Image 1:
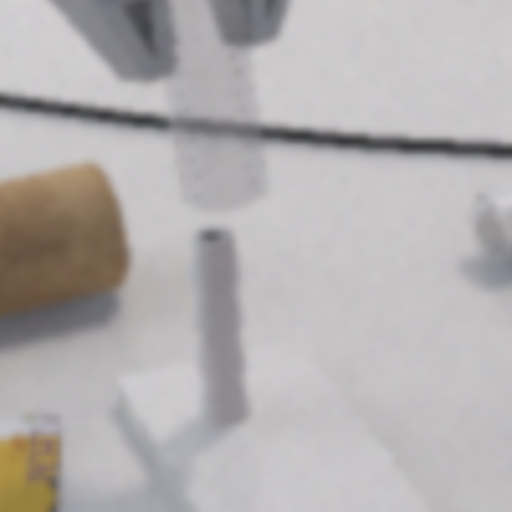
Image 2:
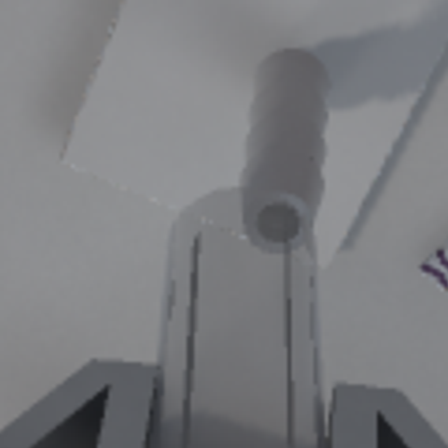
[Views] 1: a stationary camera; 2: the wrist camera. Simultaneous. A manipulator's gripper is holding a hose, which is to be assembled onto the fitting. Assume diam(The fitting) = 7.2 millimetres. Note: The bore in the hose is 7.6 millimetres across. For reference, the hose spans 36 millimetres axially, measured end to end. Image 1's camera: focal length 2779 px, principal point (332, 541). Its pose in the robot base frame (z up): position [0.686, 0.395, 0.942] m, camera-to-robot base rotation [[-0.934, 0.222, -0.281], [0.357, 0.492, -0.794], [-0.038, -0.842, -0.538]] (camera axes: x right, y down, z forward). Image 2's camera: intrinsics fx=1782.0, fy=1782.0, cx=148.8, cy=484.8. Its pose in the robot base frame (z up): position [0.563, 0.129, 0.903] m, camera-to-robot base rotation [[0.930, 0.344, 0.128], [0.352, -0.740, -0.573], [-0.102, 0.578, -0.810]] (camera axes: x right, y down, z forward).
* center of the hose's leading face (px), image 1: (226, 193)
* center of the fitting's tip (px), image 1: (212, 235)
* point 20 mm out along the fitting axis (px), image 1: (203, 99)
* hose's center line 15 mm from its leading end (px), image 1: (211, 92)
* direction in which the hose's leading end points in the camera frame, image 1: [0.11, 0.84, 0.53]
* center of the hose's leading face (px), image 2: (241, 251)
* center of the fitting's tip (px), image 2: (278, 223)
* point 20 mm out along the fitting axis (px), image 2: (266, 350)
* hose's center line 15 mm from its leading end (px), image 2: (239, 359)
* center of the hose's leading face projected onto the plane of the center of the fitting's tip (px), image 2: (244, 220)
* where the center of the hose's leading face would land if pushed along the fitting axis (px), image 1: (228, 229)
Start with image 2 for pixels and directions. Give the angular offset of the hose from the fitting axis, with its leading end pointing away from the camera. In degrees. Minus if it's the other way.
-3
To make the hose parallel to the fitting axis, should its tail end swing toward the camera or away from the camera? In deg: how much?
3° toward
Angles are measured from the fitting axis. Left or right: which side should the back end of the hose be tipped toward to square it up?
Left
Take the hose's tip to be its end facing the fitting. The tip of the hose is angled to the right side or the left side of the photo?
It is angled to the left side.
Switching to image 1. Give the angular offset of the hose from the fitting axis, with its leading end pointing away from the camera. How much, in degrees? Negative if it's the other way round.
-1
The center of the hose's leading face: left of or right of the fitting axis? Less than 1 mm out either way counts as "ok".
right
